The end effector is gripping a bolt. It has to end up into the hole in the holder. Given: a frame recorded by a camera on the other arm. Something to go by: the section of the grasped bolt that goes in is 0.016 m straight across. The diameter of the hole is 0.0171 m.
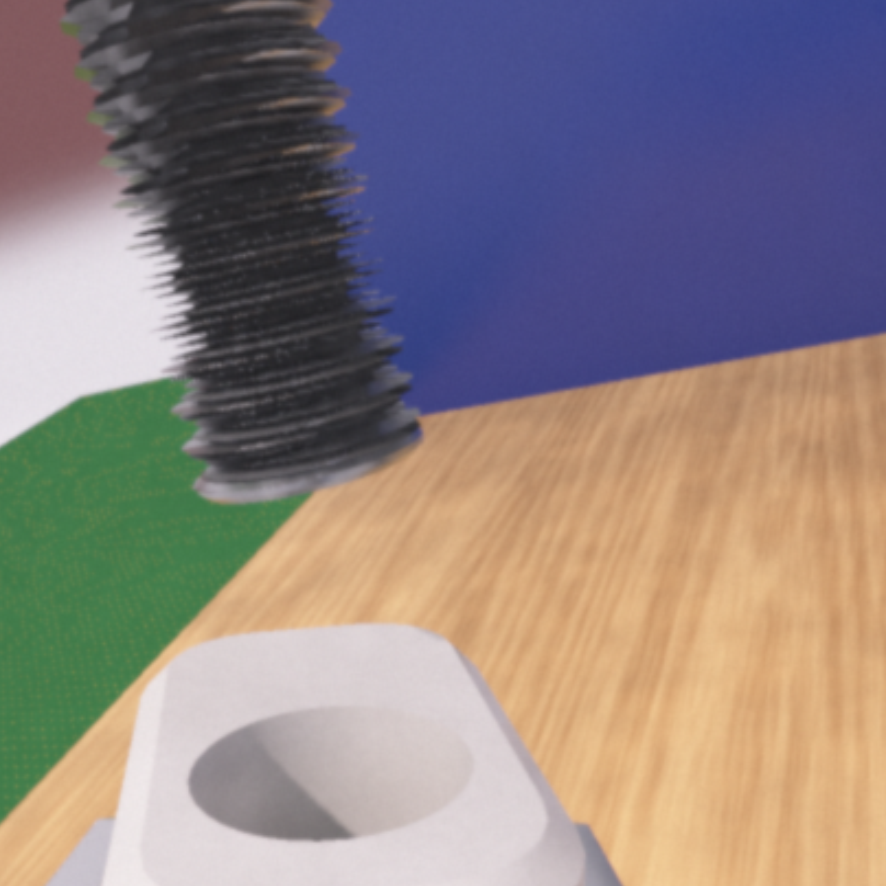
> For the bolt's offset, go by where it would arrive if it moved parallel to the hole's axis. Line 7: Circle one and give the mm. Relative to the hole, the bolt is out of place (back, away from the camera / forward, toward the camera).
Back, away from the camera, 10.6 mm

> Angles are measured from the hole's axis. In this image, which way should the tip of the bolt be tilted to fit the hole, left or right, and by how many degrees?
Left, 11 degrees
